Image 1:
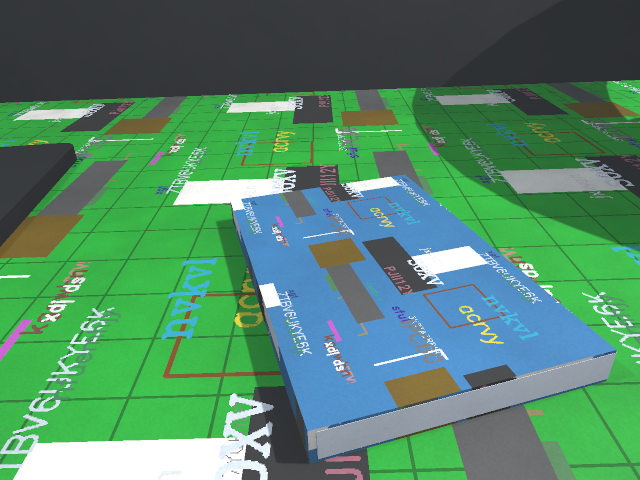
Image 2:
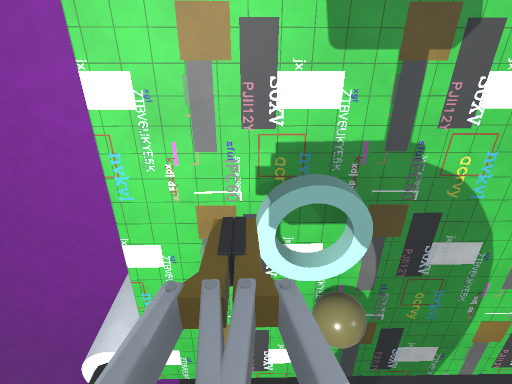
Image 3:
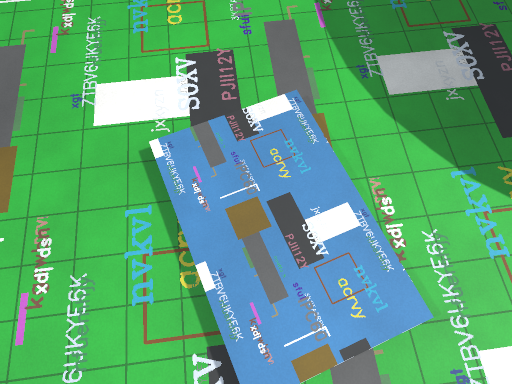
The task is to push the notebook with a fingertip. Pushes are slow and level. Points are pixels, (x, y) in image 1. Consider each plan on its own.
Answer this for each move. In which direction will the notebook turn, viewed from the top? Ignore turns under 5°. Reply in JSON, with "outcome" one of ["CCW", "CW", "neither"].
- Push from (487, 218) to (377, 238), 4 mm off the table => {"outcome": "CCW"}
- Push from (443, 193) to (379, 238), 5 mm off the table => {"outcome": "CCW"}
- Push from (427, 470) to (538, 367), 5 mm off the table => {"outcome": "CCW"}
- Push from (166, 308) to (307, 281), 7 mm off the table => {"outcome": "neither"}
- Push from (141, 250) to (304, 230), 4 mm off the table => {"outcome": "CW"}
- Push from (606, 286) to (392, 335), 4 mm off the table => {"outcome": "CW"}
